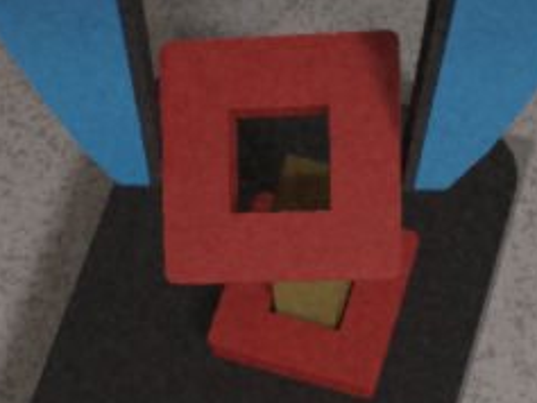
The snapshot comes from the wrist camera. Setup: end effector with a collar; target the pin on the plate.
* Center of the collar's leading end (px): (285,166)
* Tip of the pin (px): (312,196)
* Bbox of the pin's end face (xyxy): [265, 153, 359, 239]
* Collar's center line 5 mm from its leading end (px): (279,160)
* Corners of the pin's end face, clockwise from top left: (287,153), (359,172), (338,239), (265,220)
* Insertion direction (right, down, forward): [0.04, 0.24, 0.97]
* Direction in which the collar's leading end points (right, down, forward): [0.14, -0.12, 0.98]
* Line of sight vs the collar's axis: 10 degrees
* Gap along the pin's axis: 9.8 mm
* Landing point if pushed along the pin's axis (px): (288,204)

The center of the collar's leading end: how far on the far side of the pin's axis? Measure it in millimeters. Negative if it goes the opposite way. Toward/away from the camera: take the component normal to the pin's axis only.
-0.9

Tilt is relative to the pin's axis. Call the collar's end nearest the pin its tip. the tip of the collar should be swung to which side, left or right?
left

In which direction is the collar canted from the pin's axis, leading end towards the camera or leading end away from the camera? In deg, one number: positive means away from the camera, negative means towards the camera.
21

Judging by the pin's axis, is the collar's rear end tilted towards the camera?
Yes

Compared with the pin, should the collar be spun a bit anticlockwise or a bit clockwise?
clockwise
